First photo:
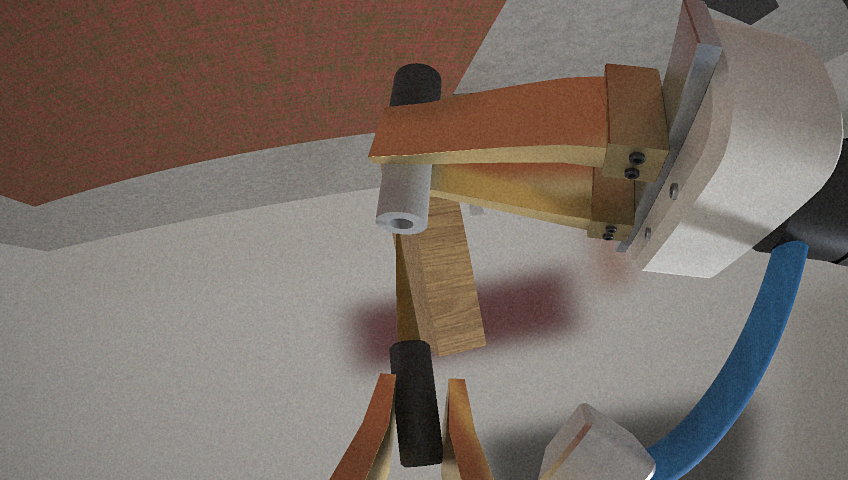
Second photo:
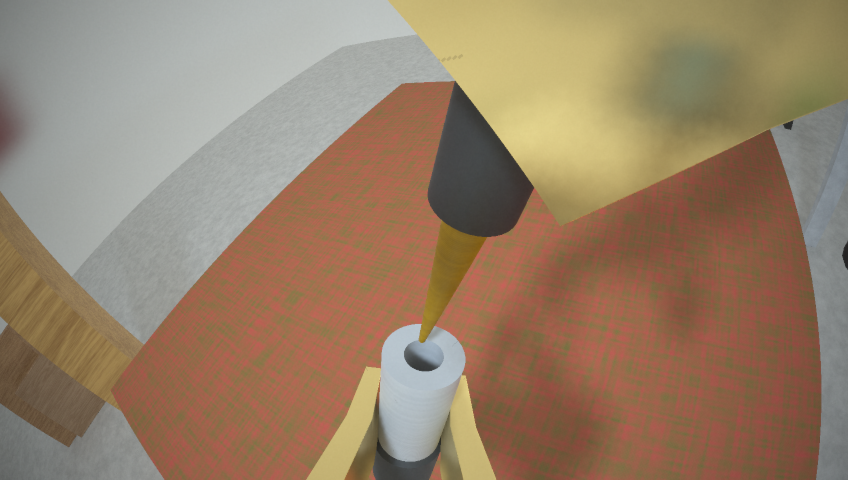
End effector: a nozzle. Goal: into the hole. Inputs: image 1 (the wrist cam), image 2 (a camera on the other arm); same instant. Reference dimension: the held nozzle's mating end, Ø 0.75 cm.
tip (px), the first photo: [397, 234]
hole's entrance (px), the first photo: [401, 223]
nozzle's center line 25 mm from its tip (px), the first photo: [404, 301]
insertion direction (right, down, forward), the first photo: [0.07, -0.92, 0.39]
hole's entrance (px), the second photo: [423, 355]
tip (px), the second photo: [421, 339]
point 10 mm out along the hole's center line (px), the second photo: [429, 325]
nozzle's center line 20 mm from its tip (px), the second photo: [441, 288]
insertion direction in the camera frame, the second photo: [-0.11, 0.81, 0.58]
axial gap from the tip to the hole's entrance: 3.7 mm
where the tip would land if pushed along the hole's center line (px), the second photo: [420, 350]
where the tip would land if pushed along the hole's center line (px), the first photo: [399, 225]
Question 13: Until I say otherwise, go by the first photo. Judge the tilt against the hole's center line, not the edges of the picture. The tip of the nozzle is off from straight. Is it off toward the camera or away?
away
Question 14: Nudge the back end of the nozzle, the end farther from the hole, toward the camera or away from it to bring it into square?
Away from it
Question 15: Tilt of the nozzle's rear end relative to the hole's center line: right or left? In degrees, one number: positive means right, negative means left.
9.8
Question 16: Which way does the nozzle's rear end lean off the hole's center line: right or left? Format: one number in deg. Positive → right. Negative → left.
9.8
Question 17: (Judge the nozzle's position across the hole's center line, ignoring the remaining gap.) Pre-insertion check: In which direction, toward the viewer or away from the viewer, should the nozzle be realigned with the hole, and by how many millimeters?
Toward the viewer, 1.3 mm
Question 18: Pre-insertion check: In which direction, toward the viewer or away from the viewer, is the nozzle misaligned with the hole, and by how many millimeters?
Away from the viewer, 1.3 mm
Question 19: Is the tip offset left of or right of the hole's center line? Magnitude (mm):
0.8 mm left
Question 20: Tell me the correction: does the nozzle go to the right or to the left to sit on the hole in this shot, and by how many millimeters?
To the right, 0.8 millimeters
